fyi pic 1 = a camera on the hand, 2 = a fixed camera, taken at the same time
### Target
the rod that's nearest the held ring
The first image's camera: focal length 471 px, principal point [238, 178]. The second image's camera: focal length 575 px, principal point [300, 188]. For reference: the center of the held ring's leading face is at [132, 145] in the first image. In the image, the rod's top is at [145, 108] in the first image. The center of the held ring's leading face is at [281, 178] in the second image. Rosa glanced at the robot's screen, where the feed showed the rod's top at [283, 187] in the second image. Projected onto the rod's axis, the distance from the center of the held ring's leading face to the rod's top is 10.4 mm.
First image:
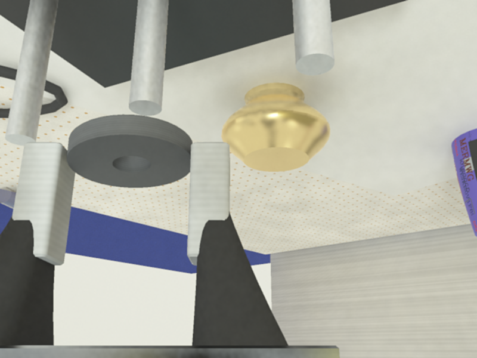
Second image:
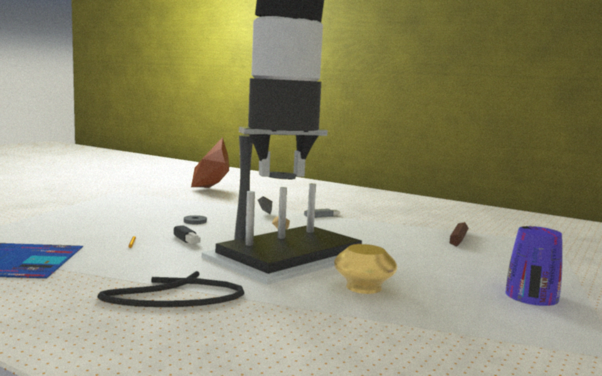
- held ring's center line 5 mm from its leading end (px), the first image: [131, 163]
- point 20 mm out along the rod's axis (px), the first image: [139, 182]
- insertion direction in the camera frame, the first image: [0.00, -0.94, 0.34]
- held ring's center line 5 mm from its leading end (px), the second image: [282, 173]
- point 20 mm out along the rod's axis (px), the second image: [284, 169]
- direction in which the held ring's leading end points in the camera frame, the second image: [-0.08, 0.99, 0.11]
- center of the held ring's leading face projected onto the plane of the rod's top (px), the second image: [281, 187]
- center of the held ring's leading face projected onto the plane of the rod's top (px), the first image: [135, 108]
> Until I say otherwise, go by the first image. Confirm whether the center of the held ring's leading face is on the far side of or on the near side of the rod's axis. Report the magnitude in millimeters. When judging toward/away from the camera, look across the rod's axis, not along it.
far side, 1 mm
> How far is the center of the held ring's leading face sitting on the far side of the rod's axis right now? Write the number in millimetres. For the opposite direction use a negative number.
1
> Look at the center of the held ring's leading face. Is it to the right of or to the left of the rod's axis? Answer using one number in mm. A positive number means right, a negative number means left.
-2
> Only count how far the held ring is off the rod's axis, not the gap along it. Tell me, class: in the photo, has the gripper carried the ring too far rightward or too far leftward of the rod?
It has carried it too far leftward.
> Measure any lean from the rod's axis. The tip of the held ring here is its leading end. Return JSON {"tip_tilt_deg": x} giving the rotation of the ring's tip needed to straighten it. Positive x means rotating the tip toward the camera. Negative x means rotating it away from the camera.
{"tip_tilt_deg": 4}
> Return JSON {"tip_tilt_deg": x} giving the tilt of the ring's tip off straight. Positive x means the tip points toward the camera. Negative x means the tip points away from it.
{"tip_tilt_deg": -4}
